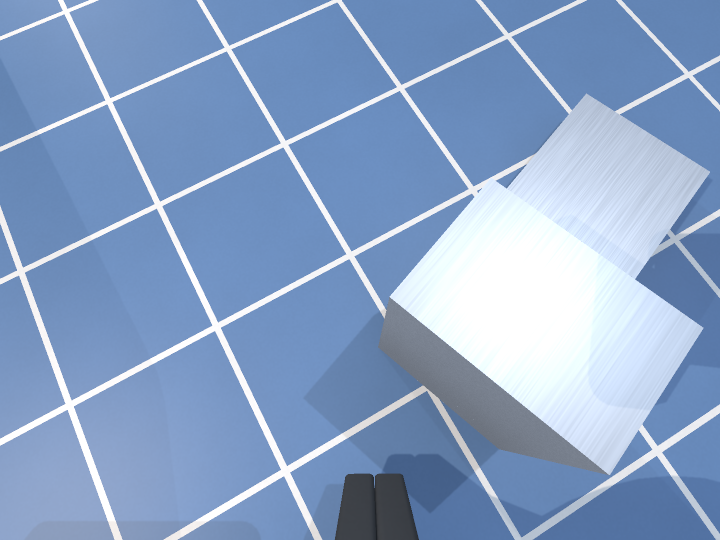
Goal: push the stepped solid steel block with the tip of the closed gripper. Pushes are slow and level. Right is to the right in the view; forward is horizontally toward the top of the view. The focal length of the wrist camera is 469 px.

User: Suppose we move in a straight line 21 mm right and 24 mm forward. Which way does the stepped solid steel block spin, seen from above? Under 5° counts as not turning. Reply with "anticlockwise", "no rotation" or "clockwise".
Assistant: no rotation

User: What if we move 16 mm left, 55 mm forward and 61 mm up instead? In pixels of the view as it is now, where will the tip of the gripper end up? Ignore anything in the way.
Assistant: [263, 115]

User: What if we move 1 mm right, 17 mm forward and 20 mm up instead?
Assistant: [382, 413]

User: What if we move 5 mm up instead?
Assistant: [374, 495]
